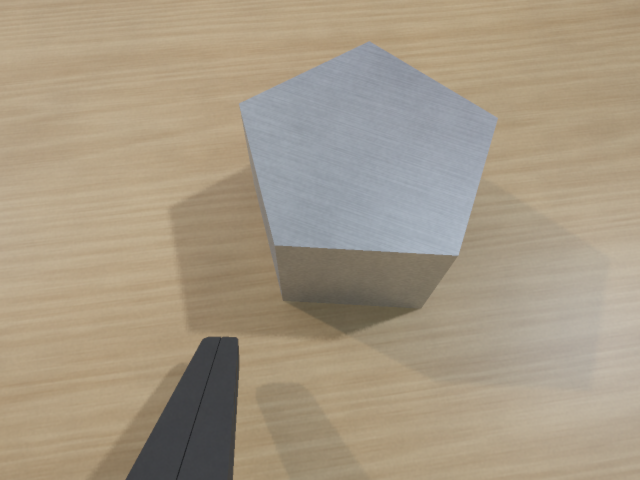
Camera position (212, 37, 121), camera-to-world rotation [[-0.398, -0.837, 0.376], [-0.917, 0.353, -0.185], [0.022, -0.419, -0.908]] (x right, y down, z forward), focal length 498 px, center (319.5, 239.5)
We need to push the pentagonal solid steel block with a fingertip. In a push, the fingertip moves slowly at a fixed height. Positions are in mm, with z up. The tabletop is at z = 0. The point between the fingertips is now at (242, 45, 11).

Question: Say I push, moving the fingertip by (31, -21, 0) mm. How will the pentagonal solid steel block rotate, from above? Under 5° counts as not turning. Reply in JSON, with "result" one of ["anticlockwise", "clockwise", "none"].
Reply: {"result": "clockwise"}

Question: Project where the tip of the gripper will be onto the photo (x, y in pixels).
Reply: (264, 201)

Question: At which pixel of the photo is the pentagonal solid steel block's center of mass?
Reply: (360, 187)

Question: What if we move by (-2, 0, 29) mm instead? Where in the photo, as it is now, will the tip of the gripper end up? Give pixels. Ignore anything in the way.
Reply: (198, 315)

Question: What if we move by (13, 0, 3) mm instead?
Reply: (202, 291)

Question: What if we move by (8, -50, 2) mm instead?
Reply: (409, 231)

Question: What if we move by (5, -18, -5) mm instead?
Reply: (291, 303)
